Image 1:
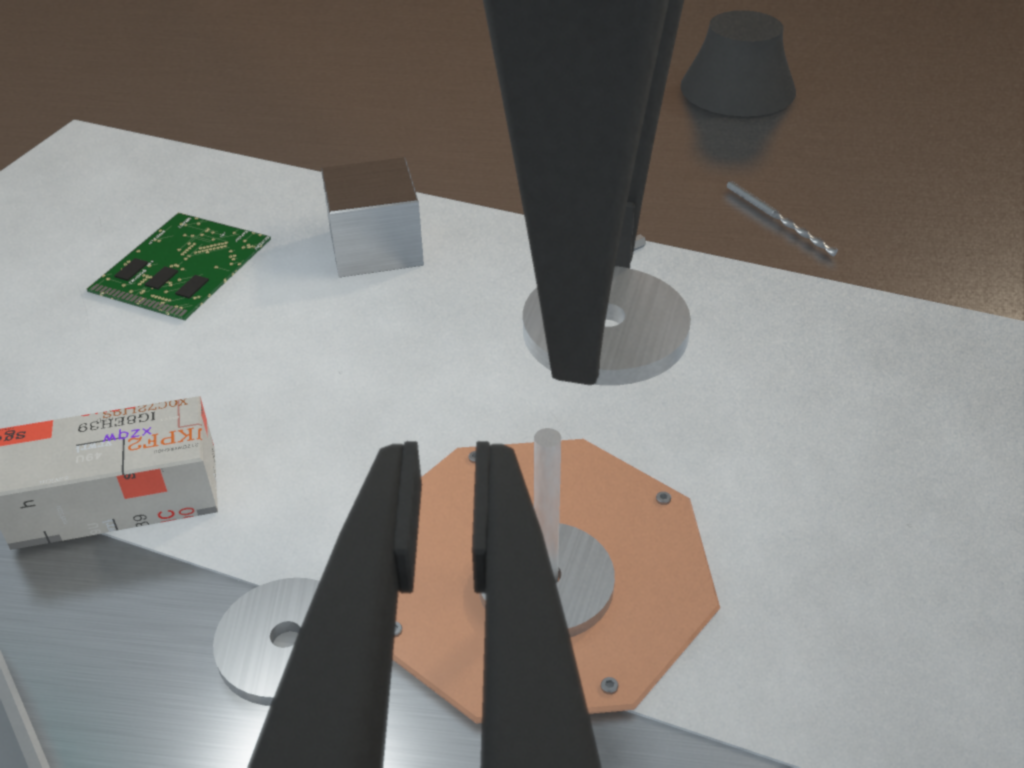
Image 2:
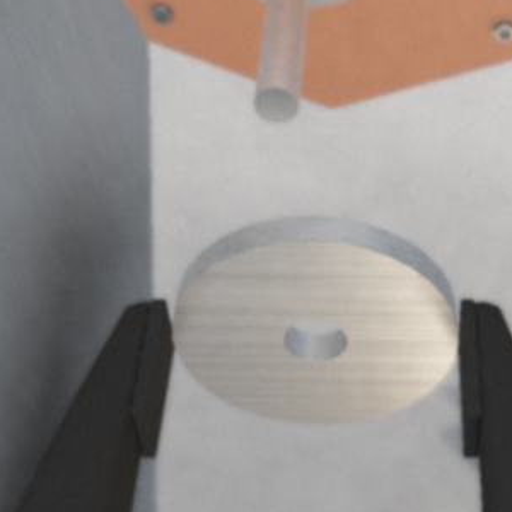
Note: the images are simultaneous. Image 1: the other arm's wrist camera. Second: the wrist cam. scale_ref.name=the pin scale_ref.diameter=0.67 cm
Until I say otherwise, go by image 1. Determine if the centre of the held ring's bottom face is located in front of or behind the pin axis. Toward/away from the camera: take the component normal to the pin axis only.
Behind

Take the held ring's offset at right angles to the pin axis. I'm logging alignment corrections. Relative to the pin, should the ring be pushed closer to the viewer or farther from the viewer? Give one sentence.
It should be pushed closer to the viewer.

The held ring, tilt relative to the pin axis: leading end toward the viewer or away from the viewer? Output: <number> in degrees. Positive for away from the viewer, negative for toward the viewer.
0.0

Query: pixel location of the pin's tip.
(547, 437)

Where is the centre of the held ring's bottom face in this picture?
(605, 331)

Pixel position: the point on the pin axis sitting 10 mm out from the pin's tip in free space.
(548, 407)

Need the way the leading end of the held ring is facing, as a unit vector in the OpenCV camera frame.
[0.01, 0.75, 0.67]

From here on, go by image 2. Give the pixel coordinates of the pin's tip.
(276, 105)

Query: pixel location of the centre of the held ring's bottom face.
(317, 314)

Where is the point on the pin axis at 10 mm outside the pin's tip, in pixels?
(271, 150)

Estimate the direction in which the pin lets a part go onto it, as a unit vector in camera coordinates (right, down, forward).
[0.00, -0.71, 0.70]

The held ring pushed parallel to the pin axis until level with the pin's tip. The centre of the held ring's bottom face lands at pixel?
(326, 165)

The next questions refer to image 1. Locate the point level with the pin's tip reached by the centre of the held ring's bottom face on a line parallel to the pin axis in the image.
(600, 426)
